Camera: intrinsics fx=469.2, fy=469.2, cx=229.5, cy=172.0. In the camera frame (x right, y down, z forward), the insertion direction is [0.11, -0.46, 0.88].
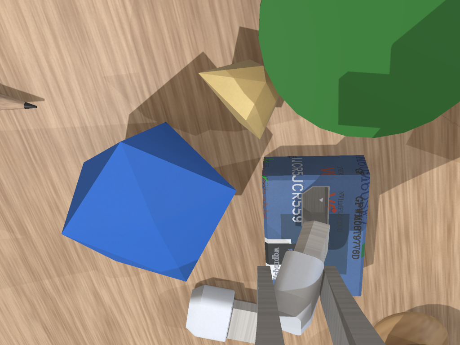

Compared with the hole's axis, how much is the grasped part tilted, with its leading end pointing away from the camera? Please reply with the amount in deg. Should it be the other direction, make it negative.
-25
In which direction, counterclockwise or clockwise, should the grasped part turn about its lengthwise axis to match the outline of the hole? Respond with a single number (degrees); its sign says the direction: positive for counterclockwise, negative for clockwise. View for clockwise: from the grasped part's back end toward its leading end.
4
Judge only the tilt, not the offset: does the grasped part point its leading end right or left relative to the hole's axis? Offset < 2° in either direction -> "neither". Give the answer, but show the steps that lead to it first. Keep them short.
Leading end at x=316, y=234
30 mm back along its center line: x=294, y=300
If it were straight, that would be at x=321, y=282
The difference has a component of 29.1 px left
At about 2.71 px/mm, that's 29.1 / 2.71 = 10.7 mm
Its back end leans asin(10.7 / 30) = 21° that way, so its leading end points right
Answer: right
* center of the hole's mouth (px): x=315, y=210
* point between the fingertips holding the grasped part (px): x=294, y=280
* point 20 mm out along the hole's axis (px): x=317, y=236
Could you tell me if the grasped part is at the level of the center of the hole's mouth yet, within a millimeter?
no
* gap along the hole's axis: 14.2 mm
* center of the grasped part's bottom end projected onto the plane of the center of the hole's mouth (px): x=314, y=216
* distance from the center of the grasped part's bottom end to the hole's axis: 3.1 mm
